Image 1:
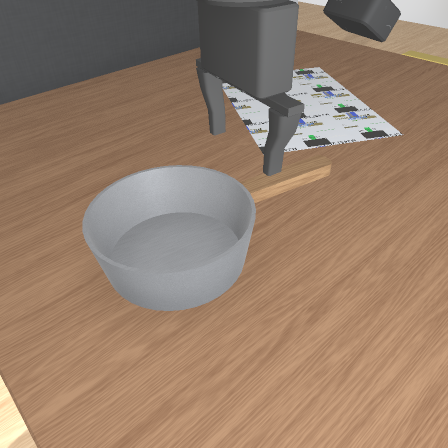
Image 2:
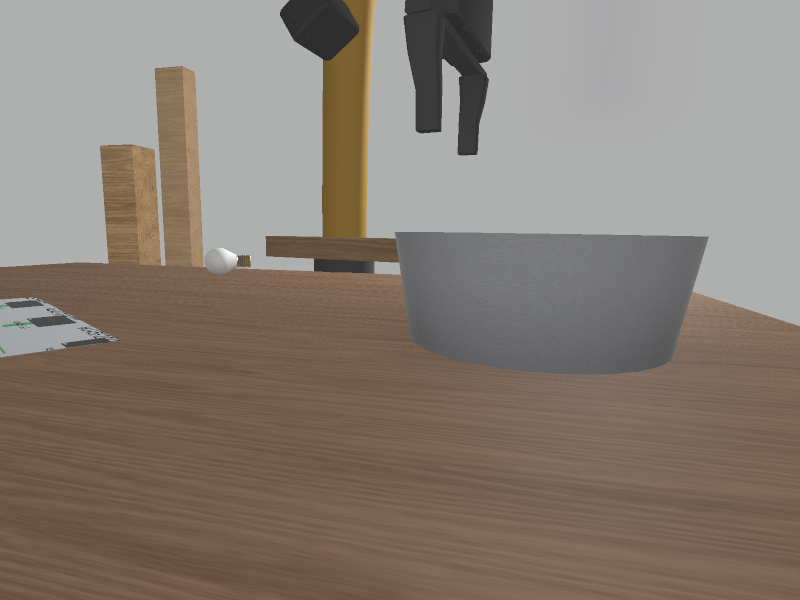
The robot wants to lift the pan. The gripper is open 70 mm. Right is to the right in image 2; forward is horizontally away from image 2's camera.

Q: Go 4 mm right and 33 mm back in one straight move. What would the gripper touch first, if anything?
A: Nothing
